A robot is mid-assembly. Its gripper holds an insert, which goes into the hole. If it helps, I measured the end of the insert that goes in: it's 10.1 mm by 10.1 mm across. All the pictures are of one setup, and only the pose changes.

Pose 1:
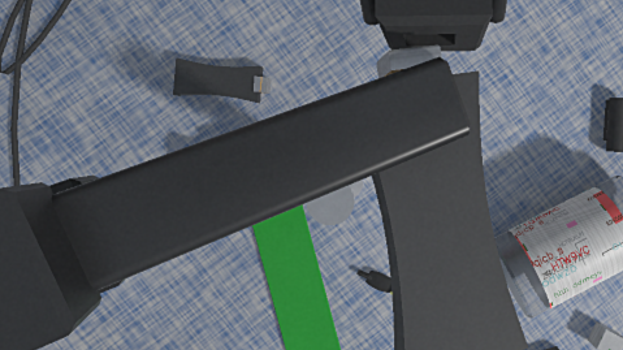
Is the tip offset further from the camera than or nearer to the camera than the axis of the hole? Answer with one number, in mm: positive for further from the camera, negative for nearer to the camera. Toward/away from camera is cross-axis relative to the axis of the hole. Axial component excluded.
-6
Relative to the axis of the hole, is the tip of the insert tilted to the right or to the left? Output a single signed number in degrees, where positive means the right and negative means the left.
-9.2
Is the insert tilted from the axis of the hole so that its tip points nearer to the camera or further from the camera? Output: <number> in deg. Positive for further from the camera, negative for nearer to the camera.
-1.0
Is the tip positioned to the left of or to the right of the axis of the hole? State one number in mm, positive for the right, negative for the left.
-5
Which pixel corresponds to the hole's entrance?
[430, 40]

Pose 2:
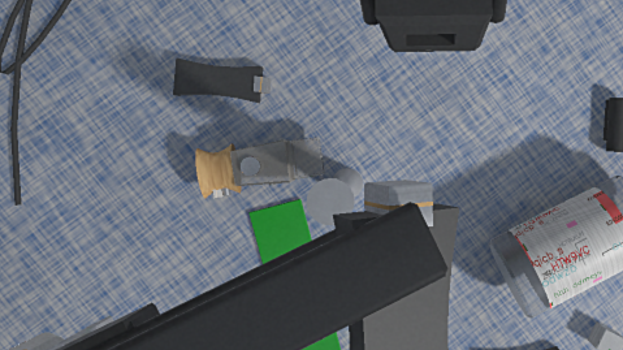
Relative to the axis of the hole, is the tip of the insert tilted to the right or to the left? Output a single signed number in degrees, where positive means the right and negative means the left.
+0.2
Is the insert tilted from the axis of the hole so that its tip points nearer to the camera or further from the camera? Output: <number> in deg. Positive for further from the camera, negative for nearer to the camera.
-2.6
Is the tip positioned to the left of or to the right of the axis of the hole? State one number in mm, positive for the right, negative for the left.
-7
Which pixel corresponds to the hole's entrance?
[430, 40]

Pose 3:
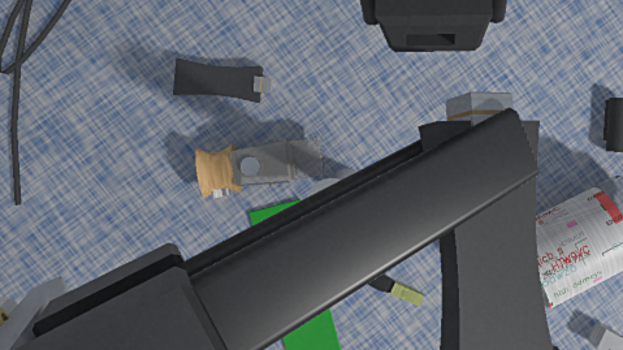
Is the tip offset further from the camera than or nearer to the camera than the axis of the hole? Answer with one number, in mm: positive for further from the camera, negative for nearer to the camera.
+3
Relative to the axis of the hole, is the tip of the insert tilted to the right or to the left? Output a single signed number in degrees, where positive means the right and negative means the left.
-2.9
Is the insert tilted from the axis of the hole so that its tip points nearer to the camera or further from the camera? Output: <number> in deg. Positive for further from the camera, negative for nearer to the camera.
+2.6
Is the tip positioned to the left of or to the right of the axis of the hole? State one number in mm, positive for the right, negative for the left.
+10
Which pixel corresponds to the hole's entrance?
[430, 40]

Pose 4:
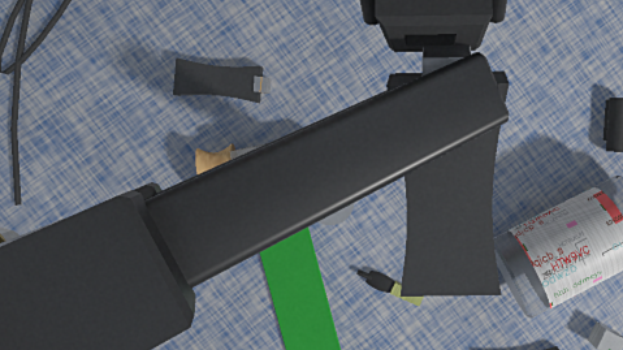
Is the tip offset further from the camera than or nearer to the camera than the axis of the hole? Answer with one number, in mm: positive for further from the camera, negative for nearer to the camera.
0
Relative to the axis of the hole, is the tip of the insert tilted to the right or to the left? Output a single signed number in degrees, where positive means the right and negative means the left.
-0.2
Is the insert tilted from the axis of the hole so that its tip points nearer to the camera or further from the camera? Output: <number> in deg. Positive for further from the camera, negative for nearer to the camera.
-26.2
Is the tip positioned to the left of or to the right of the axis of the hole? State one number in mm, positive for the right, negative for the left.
+3
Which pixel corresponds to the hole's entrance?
[430, 40]

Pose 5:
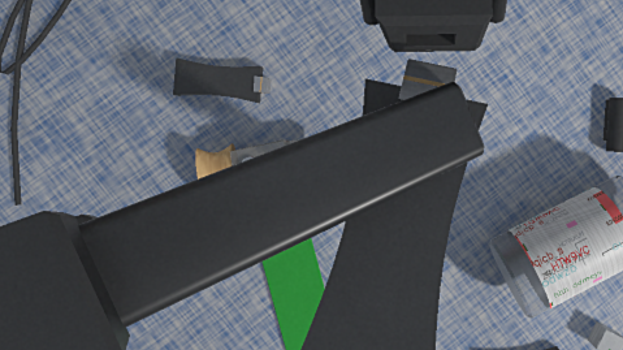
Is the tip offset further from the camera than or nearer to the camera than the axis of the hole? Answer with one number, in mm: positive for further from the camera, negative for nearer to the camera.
+2
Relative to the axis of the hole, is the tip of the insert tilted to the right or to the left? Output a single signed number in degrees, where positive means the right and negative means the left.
+12.6
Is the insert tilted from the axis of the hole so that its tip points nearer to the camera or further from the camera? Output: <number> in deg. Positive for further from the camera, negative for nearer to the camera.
+12.1
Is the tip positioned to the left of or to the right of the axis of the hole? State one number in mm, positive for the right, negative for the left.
0
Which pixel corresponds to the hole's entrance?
[430, 40]

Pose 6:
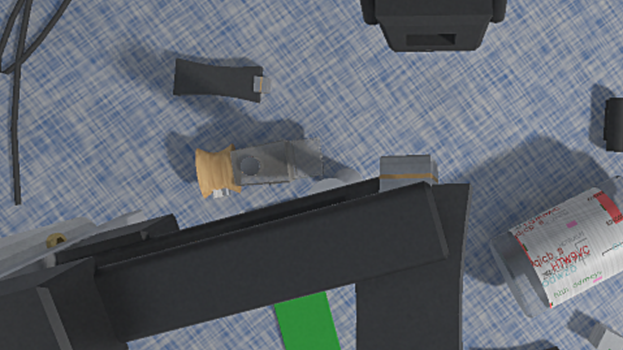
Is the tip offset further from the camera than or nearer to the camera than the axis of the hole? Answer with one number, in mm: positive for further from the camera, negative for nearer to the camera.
0
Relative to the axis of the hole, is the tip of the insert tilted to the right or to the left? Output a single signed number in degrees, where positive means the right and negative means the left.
+0.7
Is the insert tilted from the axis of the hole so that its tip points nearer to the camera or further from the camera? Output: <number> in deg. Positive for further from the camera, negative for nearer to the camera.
+9.5
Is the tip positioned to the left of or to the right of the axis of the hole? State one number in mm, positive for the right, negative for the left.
-5
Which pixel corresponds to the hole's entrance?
[430, 40]
